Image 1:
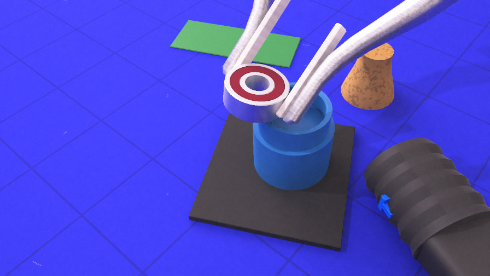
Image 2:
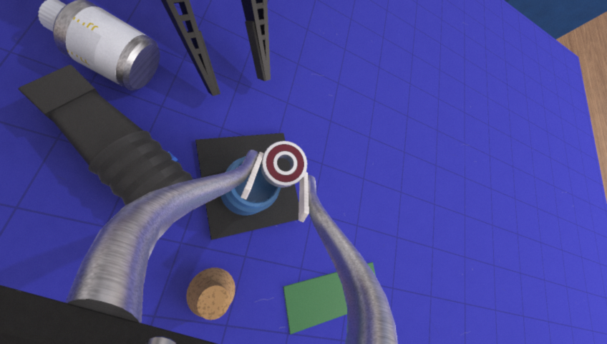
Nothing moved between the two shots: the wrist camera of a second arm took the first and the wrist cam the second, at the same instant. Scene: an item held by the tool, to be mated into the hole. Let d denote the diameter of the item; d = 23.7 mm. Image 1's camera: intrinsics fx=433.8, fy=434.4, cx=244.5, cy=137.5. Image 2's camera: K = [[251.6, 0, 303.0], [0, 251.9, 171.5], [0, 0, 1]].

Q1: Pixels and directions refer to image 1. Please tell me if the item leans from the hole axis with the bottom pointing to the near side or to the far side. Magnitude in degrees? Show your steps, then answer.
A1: Bottom at [254, 100]
10 mm back along its center line: [257, 79]
If it were straight, that would be at [254, 80]
The difference has a component of 0.7 px to the far side
At about 1.84 px/mm, that's 0.7 / 1.84 = 0.4 mm
Its back end leans asin(0.4 / 10) = 2° that way, so its bottom points to the near side
=> Near side, 2°
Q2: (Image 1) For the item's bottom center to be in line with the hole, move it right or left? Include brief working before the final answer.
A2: Bottom at [254, 100], hole at [294, 106]
Gap along the axis ≈ 4.7 mm
Pushed straight in, it lands at [254, 109]
Its miss has a component of 39.9 px left
Scale that way ≈ 2.62 px/mm
Offset = 39.9 / 2.62 = 15.2 mm
=> Right
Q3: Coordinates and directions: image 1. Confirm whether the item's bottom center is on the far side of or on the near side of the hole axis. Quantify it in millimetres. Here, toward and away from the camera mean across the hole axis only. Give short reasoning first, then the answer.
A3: Image 1: bottom at [254, 100], hole at [294, 106]
Image 2: bottom at [282, 165], hole at [256, 180]
Let g be the gap along the axis, d the offset away from image 1's camera, and s the offset to the right in image 1
s ≈ -15.2 mm
In image 1 it looks 1.4 mm out along the axis: 0.72 g + 0.69 d + 0.04 s = 1.4
In image 2 it looks 4.6 mm across the axis (right is positive): 0.91 d - 0.42 s = 4.6
Solving: g = 4.7 mm, d = -2.0 mm
=> Near side, 2.0 mm
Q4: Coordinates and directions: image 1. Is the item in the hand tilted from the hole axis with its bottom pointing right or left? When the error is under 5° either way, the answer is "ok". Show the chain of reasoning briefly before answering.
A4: Bottom at [254, 100]
10 mm back along its center line: [257, 79]
If it were straight, that would be at [254, 80]
The difference has a component of 3.7 px right
At about 2.8 px/mm, that's 3.7 / 2.8 = 1.3 mm
Its back end leans asin(1.3 / 10) = 7° that way, so its bottom points left
=> Left
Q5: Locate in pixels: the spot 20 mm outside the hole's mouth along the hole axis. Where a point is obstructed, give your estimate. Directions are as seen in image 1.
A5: [297, 65]
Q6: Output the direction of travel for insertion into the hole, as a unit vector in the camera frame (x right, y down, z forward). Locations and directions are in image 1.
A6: [0.03, 0.67, 0.74]
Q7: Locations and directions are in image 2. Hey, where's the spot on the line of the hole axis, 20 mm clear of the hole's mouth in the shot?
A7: [264, 171]
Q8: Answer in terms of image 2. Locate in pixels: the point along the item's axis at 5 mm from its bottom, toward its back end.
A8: [284, 164]
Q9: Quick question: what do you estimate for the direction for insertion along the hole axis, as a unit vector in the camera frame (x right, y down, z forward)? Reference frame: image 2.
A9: [-0.37, 0.23, 0.90]
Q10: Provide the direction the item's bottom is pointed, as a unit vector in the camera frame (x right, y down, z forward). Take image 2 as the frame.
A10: [-0.27, 0.15, 0.95]
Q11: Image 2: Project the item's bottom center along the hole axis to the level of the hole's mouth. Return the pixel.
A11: [279, 168]
